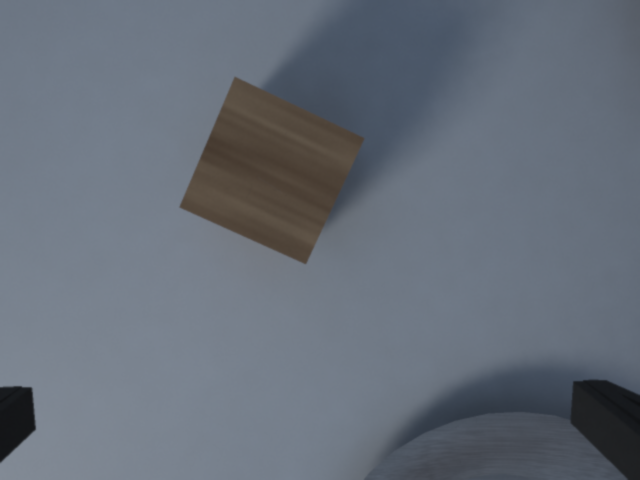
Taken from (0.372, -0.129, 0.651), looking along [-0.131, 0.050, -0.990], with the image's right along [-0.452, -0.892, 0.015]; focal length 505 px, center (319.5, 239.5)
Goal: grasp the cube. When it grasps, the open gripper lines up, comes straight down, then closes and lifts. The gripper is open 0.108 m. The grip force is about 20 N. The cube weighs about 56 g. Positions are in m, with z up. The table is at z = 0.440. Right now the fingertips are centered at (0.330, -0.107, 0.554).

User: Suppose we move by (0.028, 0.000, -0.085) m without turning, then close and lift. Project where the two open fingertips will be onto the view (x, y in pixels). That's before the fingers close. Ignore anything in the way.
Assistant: (124, 232) and (422, 230)

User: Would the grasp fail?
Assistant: Yes

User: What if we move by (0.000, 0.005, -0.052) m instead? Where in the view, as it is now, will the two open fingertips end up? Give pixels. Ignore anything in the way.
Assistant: (113, 334) and (469, 331)

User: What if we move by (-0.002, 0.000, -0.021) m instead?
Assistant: (85, 373) and (530, 368)

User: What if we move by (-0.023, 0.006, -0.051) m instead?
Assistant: (147, 400) and (495, 395)

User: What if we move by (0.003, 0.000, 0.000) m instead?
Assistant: (27, 394) and (564, 388)

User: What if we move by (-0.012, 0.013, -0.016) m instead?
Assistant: (53, 441) and (506, 436)

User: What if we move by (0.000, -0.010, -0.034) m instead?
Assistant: (137, 331) and (540, 327)
